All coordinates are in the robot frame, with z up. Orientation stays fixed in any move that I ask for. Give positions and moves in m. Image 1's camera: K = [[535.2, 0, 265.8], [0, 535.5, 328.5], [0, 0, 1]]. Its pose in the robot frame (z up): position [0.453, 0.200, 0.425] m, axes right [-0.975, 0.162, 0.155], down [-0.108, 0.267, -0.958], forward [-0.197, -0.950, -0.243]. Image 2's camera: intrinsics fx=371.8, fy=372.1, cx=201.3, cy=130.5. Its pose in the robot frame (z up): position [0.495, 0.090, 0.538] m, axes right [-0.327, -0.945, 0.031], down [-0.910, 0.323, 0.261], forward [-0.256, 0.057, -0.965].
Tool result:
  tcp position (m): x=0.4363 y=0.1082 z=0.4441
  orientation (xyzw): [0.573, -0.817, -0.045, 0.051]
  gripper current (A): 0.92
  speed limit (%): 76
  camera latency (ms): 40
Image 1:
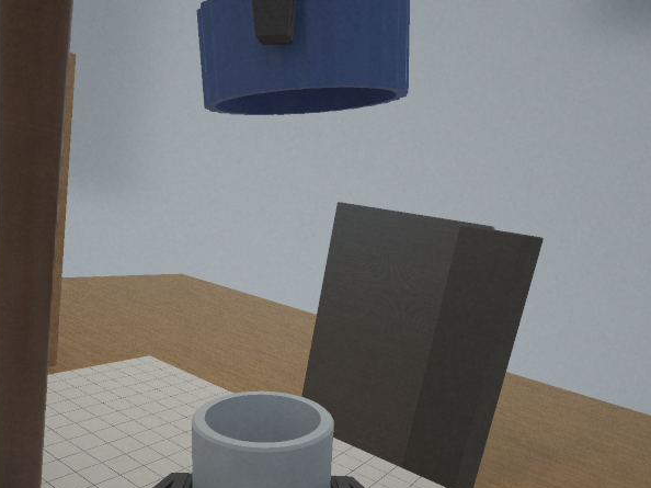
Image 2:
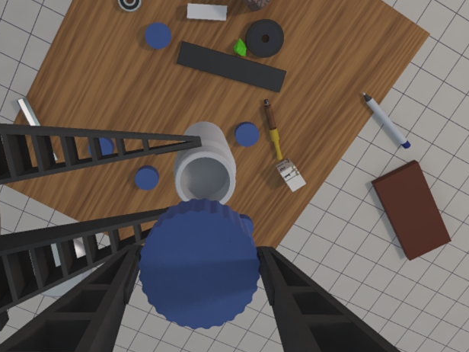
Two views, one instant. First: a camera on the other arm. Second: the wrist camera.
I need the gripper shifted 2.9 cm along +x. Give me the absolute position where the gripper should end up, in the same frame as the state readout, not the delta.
x=0.4653 y=0.1082 z=0.4441

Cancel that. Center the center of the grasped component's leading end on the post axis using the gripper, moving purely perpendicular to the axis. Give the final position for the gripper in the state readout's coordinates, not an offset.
x=0.4414 y=0.1044 z=0.4434
